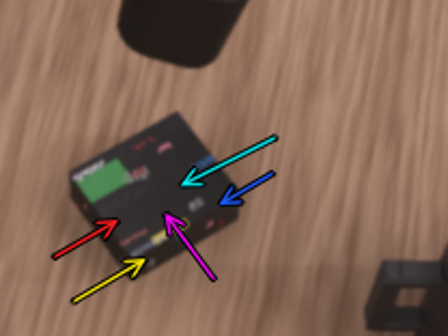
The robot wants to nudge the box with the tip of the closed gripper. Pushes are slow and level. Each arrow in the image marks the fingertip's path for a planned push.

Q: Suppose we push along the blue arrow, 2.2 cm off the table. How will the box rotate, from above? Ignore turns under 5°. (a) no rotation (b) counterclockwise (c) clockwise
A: c

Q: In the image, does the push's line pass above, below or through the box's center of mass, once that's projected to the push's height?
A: Below it

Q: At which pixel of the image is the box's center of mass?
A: (154, 196)
